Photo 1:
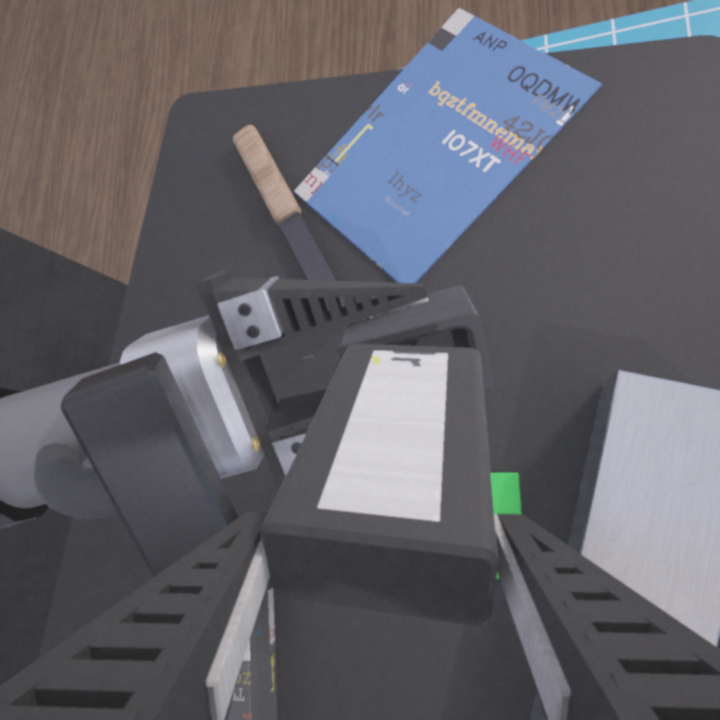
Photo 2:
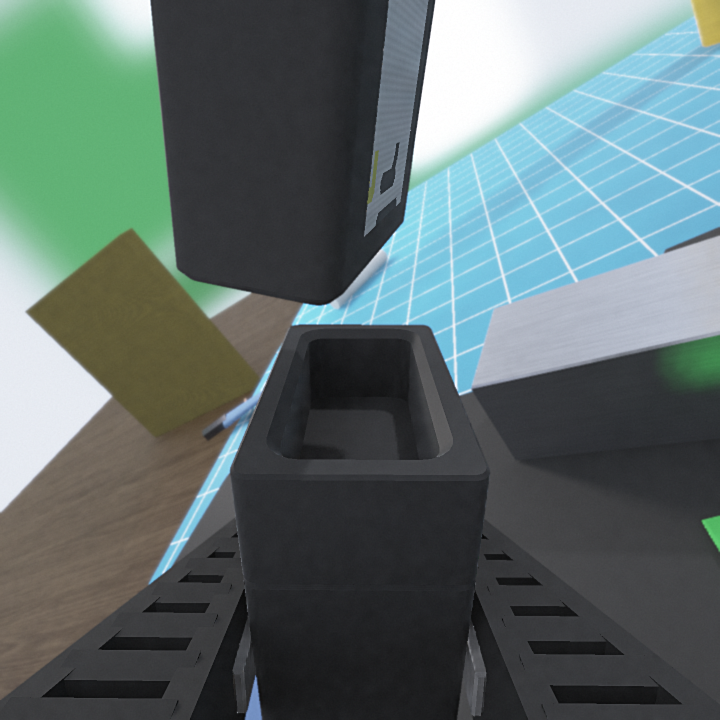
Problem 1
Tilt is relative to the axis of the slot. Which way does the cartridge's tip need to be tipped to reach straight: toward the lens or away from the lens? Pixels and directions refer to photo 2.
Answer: Toward the lens, by 7°.

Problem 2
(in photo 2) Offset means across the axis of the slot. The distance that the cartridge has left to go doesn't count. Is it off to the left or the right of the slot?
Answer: left

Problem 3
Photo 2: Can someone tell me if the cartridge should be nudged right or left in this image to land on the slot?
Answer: It should be nudged right.

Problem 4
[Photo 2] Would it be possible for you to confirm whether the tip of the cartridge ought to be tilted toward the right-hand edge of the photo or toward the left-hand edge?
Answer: It ought to be tilted toward the right-hand edge.
